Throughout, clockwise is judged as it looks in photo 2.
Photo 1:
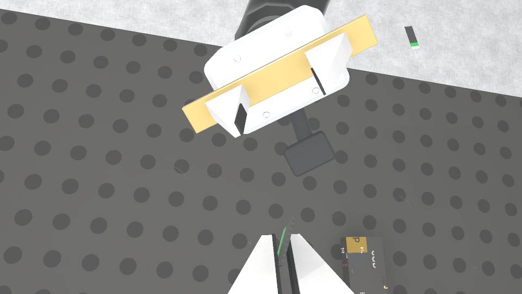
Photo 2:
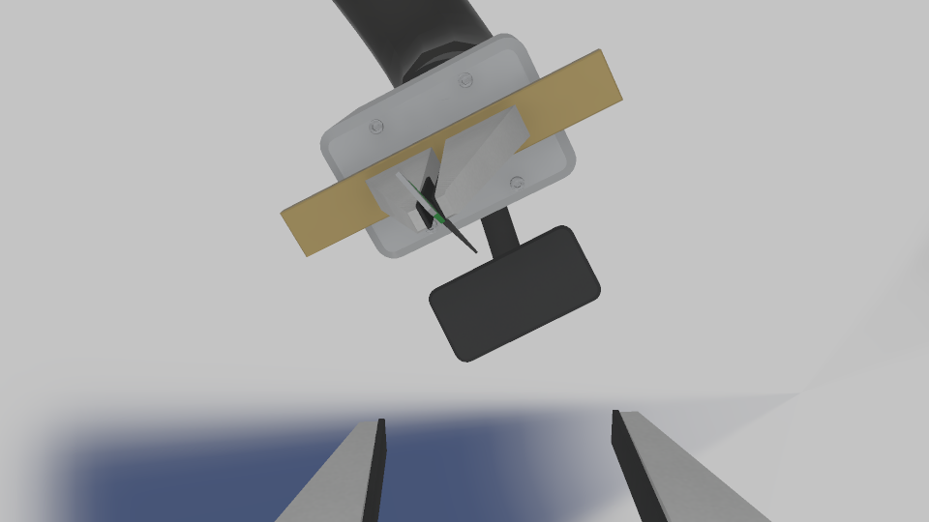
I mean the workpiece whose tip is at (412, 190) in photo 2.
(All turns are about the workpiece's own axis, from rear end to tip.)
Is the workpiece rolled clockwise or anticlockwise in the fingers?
anticlockwise
